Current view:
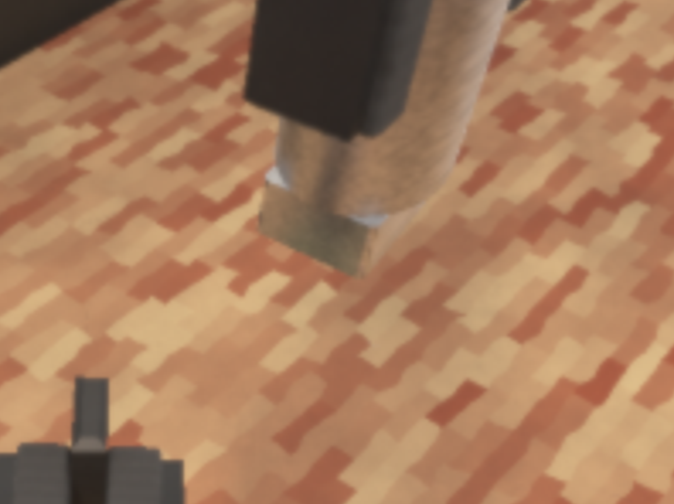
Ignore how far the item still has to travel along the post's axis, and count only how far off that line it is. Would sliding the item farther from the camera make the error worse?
Yes
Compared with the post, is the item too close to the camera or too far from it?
Too far
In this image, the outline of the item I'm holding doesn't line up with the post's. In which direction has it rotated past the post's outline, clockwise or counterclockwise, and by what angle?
Clockwise, 33°.
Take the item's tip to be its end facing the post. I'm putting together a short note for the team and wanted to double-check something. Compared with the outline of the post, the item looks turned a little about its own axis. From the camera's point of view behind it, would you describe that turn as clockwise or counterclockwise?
Clockwise
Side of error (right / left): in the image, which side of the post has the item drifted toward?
Right
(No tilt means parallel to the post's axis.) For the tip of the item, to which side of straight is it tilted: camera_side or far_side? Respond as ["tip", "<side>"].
["tip", "far_side"]
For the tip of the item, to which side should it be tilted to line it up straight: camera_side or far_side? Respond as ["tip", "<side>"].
["tip", "camera_side"]
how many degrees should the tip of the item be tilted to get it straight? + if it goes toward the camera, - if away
+6°
